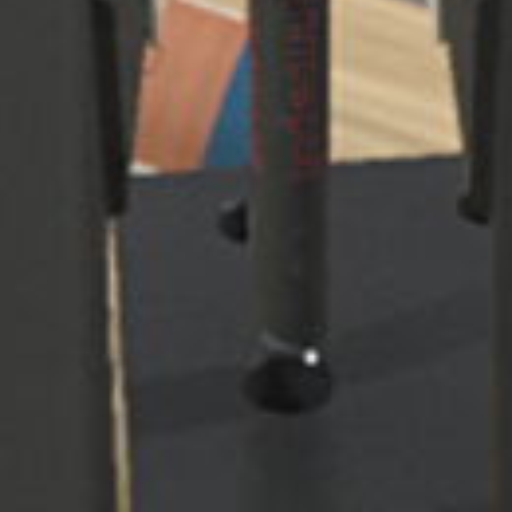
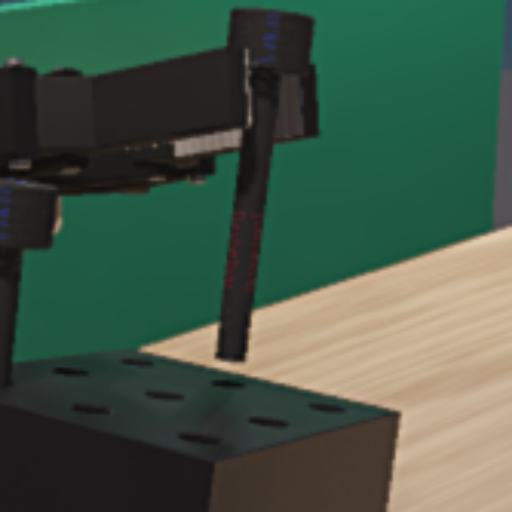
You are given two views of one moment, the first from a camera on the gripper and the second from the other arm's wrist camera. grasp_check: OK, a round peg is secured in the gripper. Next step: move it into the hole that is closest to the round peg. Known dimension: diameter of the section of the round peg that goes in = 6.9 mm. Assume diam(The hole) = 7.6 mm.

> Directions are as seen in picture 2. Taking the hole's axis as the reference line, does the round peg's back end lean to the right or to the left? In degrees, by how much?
0°
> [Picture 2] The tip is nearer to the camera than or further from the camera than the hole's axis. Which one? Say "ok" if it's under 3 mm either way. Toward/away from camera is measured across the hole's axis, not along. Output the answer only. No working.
ok
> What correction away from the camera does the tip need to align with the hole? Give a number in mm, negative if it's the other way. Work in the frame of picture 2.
0.0
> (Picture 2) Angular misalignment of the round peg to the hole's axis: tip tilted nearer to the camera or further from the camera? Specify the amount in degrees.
0°
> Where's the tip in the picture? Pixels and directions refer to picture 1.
(289, 326)
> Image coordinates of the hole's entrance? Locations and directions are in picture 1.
(289, 381)
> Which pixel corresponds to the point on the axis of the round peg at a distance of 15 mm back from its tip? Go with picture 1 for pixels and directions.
(289, 166)
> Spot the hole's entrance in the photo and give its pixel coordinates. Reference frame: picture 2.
(227, 384)
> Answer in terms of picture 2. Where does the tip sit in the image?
(230, 360)
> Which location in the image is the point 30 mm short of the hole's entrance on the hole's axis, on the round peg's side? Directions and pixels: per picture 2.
(244, 246)
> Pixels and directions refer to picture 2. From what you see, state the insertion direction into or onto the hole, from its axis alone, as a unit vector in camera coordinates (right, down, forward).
[-0.12, 0.98, 0.15]
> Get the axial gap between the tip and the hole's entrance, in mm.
5.3
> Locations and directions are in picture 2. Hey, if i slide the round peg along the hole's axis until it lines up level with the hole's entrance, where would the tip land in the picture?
(227, 384)
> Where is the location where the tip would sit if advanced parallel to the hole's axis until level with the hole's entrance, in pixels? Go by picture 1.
(289, 381)
